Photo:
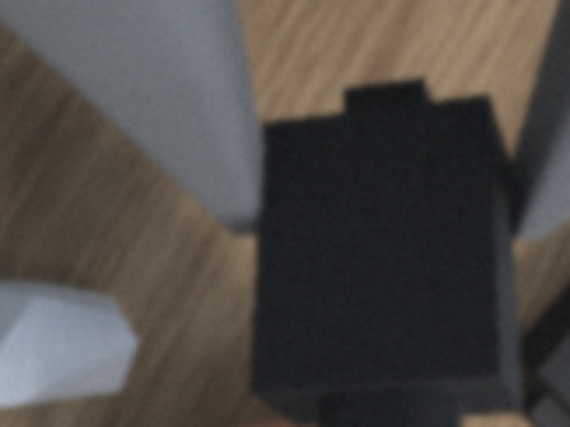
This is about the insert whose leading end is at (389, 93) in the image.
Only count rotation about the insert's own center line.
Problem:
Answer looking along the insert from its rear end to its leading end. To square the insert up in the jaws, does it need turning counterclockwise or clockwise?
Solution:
clockwise
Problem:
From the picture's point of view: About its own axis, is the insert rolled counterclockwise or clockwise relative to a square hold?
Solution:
counterclockwise
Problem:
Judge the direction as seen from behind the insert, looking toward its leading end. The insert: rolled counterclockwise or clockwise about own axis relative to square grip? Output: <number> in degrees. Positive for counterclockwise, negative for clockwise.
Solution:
15.4
